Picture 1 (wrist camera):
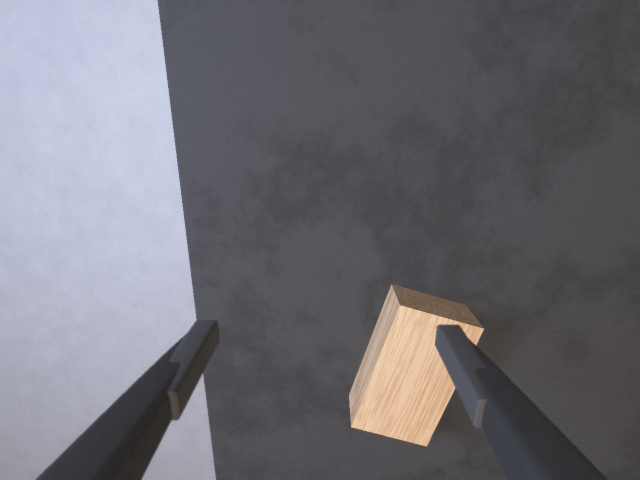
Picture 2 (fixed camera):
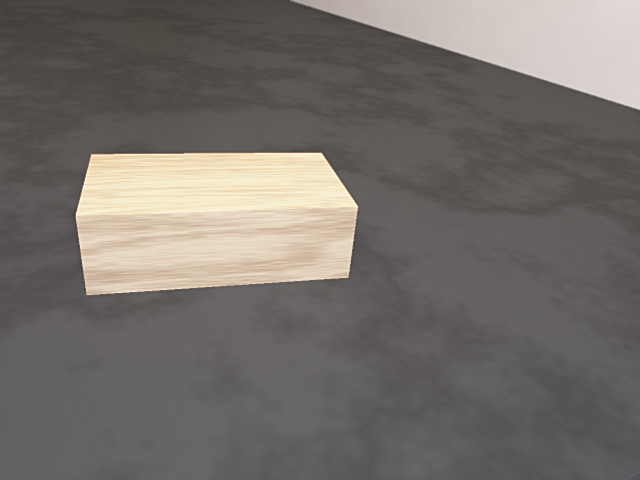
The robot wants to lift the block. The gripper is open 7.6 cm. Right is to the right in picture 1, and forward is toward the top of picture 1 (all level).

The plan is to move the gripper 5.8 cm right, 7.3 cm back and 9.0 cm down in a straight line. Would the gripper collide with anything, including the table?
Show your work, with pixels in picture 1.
Path of the gripper's tip: (326, 332) to (416, 358)
Height above the table: 14.5 cm to 5.5 cm
Nothing is in the way.
Answer: No.
